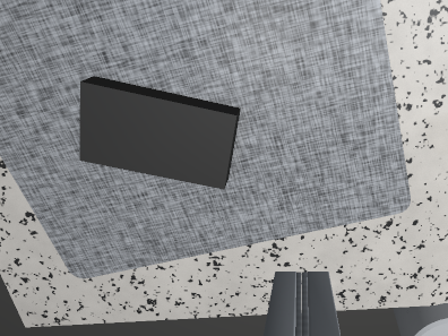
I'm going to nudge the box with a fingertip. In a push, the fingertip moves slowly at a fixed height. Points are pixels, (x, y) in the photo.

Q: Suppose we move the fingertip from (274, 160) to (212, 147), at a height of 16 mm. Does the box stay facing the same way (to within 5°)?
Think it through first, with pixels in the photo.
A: In the photo, it goes mostly left.
The center of mass is at (160, 134).
The push's line passes through the center of mass.
Pushing left, through the center of mass, slides it with almost no turn.
Answer: Yes.
